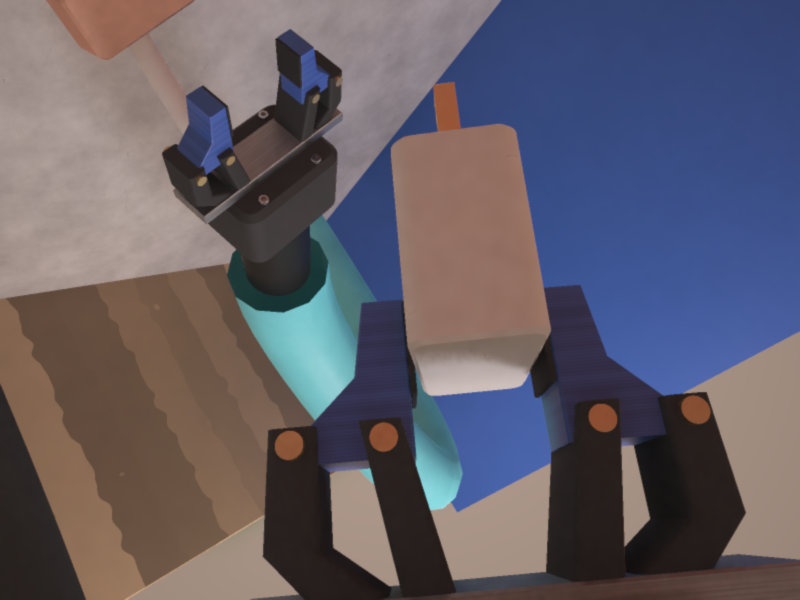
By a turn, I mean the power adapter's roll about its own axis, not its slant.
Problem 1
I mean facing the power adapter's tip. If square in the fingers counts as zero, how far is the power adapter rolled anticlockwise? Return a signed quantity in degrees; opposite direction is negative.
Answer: -5
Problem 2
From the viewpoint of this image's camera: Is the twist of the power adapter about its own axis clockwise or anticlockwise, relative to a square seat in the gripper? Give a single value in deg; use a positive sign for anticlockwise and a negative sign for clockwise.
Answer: 5
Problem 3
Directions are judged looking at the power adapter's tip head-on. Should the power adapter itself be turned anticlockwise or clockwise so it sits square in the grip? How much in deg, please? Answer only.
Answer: 5 degrees anticlockwise
